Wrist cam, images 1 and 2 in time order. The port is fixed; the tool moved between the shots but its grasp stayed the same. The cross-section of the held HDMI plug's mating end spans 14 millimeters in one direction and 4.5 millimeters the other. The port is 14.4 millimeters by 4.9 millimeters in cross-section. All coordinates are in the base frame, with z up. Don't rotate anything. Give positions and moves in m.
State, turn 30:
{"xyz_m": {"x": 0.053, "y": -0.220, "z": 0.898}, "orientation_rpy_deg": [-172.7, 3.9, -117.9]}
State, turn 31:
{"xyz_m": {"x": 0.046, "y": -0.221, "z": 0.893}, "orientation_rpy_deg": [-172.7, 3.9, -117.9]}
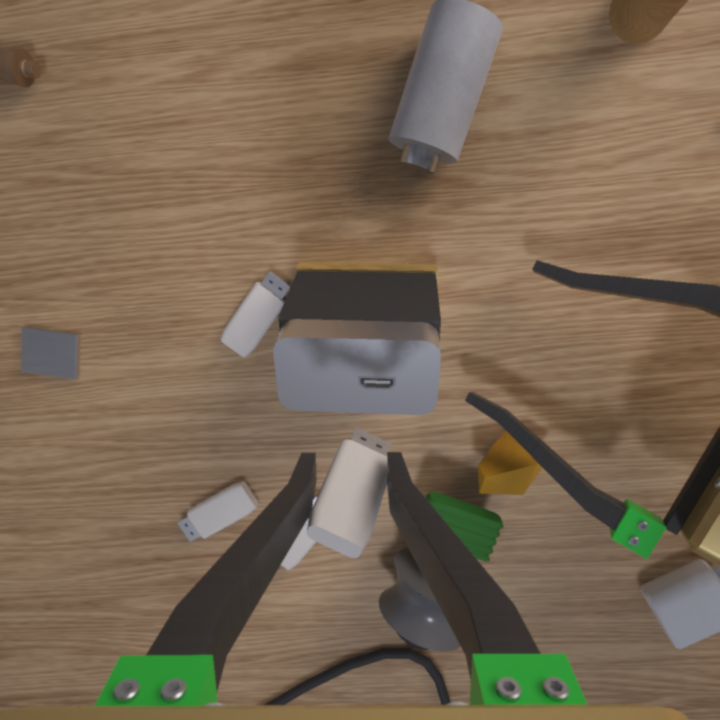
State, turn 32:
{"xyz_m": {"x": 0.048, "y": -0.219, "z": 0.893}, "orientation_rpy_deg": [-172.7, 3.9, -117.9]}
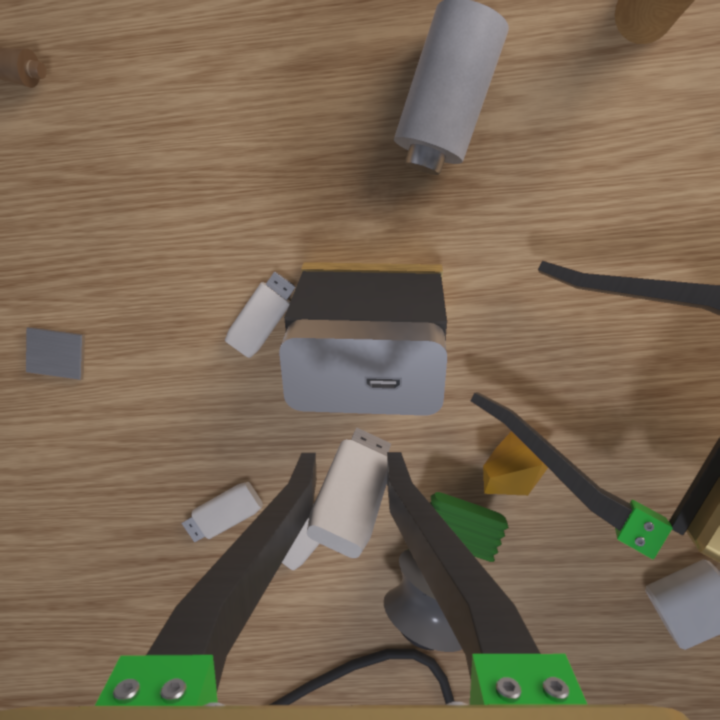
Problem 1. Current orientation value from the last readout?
[-172.7, 3.9, -117.9]

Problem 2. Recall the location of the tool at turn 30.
{"x": 0.053, "y": -0.220, "z": 0.898}
